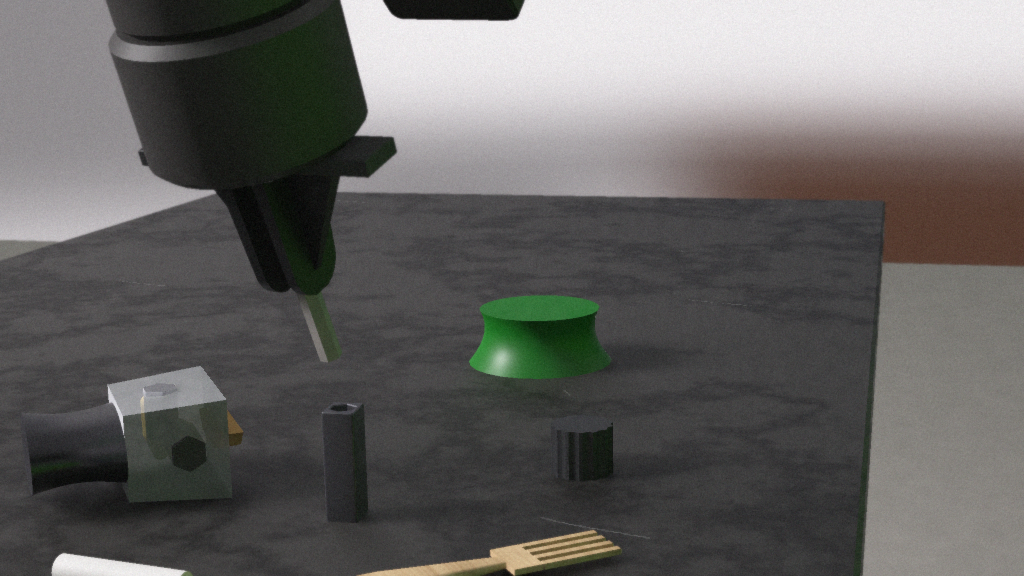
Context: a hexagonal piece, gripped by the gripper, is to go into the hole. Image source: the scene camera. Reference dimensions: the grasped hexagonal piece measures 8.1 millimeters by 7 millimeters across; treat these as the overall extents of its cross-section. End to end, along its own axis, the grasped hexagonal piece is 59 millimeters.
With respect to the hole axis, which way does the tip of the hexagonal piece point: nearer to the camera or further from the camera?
further
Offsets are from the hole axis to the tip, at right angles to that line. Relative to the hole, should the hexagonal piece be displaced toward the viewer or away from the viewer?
Away from the viewer
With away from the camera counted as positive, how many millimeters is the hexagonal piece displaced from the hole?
-2.2 mm
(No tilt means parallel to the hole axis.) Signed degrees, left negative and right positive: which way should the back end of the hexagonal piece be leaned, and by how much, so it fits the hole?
+15.0°
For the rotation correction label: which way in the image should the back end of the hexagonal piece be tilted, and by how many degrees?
Right, 15.0°
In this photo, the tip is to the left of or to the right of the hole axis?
left
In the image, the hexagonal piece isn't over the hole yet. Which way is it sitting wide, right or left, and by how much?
Left, 3.1 mm
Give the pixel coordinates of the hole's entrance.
[342, 407]
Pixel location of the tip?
[331, 356]
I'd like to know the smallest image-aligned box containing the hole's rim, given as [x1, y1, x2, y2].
[329, 404, 355, 411]
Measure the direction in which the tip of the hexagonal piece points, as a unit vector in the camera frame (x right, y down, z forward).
[0.25, 0.88, 0.41]
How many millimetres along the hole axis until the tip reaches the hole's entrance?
18.8 mm
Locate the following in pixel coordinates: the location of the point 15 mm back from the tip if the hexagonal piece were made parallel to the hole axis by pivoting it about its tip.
[329, 313]
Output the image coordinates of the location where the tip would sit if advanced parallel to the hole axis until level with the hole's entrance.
[333, 409]
